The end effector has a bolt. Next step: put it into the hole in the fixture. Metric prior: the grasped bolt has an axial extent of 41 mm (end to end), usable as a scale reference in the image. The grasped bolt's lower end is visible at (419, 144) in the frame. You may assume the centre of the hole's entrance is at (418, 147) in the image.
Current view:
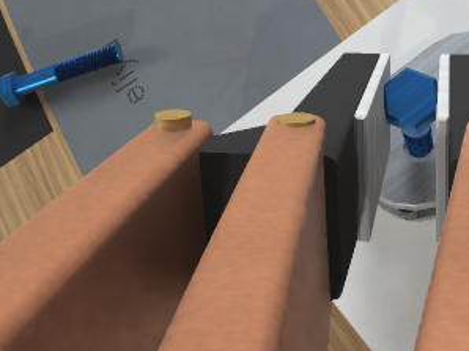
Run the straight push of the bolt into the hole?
Yes. It's lined up and straight, so slide it straight in.
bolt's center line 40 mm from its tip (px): (411, 99)
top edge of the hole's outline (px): (419, 132)
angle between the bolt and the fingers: 28°
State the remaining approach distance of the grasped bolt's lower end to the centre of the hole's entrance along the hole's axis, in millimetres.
Unclear from nearly end-on: about 0 to 8 mm. A look from the side would settle it.
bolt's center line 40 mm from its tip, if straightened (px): (413, 99)
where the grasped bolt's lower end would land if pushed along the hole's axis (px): (419, 147)
